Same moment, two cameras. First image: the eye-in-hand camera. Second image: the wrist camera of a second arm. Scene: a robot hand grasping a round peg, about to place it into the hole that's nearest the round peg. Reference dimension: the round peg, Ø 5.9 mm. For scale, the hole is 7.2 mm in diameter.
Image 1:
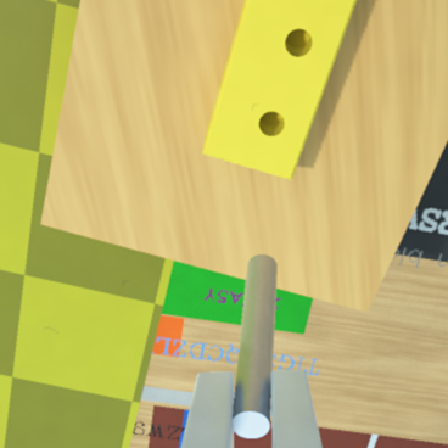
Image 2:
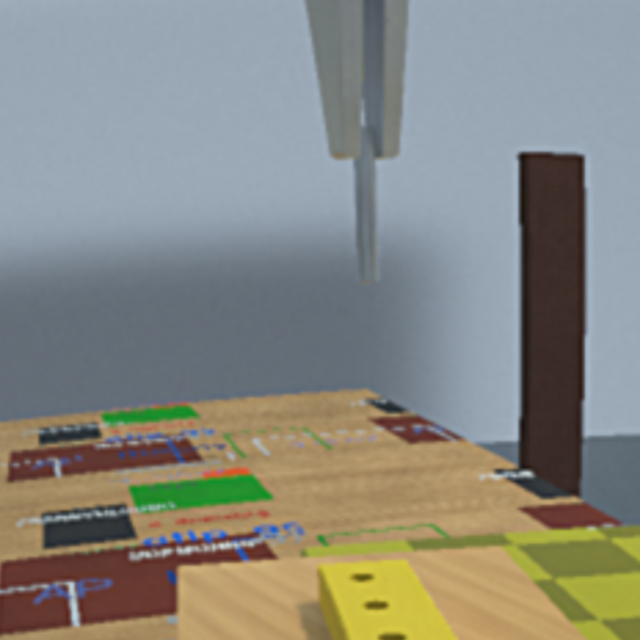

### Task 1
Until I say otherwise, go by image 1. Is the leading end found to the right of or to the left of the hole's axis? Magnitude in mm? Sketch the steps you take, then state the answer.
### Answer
Leading end at (262, 266), hole at (271, 123)
Gap along the axis ≈ 83.1 mm
Pushed straight in, it lands at (259, 119)
Its miss has a component of 12.1 px to the left
Scale that way ≈ 3.6 px/mm
Offset = 12.1 / 3.6 = 3.4 mm
So: 3.4 mm left

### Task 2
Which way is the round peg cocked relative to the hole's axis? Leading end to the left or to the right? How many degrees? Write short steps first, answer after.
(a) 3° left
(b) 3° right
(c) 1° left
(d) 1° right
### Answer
Leading end at (262, 266)
30 mm back along its center line: (254, 371)
If it were straight, that would be at (264, 358)
The difference has a component of 10.4 px to the left
At about 6.13 px/mm, that's 10.4 / 6.13 = 1.7 mm
Its rear end leans asin(1.7 / 30) = 3° that way, so its leading end points to the right
So: b

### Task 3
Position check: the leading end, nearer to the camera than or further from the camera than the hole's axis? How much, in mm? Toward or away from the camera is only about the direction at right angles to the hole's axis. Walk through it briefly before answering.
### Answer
Image 1: leading end at (262, 266), hole at (271, 123)
Image 2: leading end at (368, 281), hole at (361, 577)
Let g be the gap along the axis, d the offset away from image 1's camera, and s the offset to the right in image 1
s ≈ -3.4 mm
In image 1 it looks 26.4 mm out along the axis: 0.33 g + 0.94 d + 0.02 s = 26.4
In image 2 it looks 78.6 mm out along the axis: 0.94 g + 0.29 d - 0.16 s = 78.6
Solving: g = 83.4 mm, d = -1.1 mm
So: 1.1 mm nearer

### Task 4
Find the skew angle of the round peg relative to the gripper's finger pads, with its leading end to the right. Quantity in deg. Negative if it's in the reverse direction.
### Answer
3

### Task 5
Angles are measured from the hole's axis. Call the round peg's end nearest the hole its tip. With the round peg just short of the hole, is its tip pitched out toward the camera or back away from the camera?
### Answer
Out toward the camera
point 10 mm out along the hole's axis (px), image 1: (272, 136)
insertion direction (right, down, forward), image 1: [0.00, -0.57, 0.82]
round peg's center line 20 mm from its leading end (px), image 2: (366, 207)
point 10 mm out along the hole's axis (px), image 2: (361, 543)
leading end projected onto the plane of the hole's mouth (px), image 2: (374, 576)

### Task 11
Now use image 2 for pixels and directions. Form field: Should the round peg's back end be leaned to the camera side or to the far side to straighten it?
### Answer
The back end should be leaned 6° to the camera side.

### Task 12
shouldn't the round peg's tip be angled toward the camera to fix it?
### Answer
no
